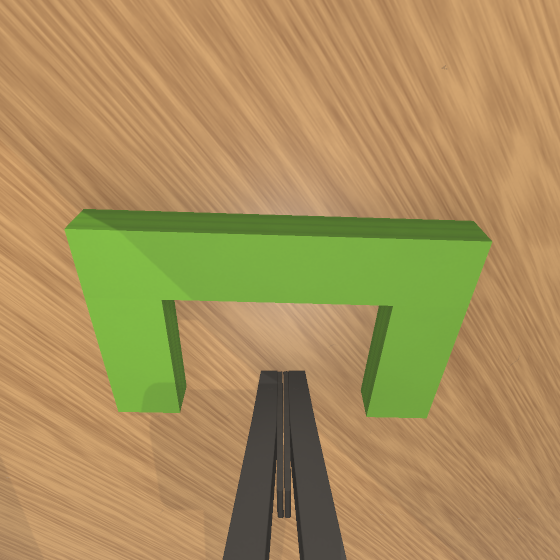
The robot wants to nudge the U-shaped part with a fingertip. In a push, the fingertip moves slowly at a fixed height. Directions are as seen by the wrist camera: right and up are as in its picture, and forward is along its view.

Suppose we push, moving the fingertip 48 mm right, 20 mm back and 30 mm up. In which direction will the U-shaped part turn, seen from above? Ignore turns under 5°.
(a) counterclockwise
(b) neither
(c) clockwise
a

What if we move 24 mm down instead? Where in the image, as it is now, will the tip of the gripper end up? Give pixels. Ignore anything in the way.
[283, 452]

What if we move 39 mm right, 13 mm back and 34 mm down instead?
[402, 501]

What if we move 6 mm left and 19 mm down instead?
[267, 439]
